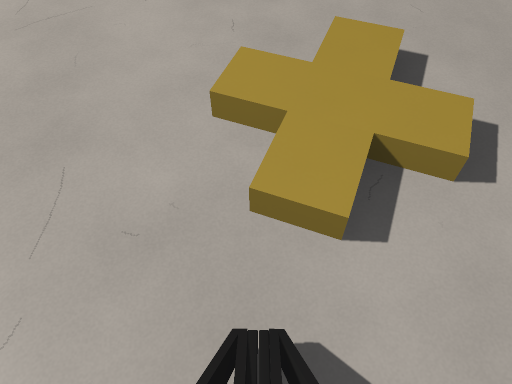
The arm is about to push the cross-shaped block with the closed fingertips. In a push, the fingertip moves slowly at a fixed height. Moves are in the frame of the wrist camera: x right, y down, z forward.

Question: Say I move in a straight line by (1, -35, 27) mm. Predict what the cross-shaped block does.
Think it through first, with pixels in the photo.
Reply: The push goes from (258, 341) to (260, 175).
In the photo, it goes mostly up.
The center of mass is at (337, 107).
The push's line passes left of the center of mass.
Pushing up, left of the center of mass, turns it clockwise.
Answer: It slides, and turns clockwise by about 5° (seen from above).
